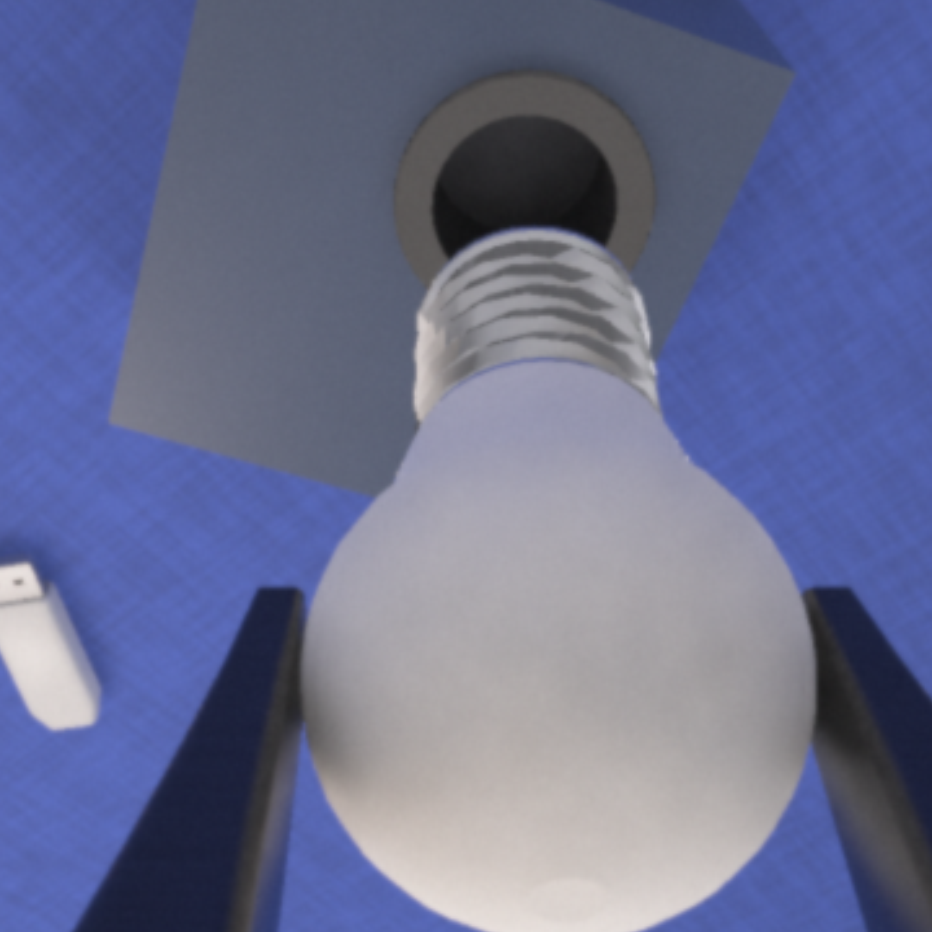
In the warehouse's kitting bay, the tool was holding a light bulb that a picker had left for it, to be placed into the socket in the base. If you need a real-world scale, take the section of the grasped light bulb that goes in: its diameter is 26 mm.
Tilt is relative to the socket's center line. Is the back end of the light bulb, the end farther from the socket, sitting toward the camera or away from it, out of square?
Away from it
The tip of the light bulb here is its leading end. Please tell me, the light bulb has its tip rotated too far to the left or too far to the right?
Too far to the right.
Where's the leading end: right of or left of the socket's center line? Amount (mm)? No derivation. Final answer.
1 mm left
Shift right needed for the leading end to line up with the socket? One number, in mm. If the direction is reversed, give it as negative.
+1
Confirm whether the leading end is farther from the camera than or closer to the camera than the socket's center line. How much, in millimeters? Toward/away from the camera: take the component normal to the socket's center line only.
4 mm closer
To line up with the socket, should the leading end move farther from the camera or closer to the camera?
Farther
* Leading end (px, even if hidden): [530, 322]
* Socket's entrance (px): [524, 209]
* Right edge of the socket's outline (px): [617, 194]
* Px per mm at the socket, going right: 6.9
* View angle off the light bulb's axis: 34 degrees
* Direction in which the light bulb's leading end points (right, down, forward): [0.01, -0.70, 0.72]
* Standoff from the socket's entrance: 46 mm
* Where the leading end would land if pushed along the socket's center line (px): [513, 181]
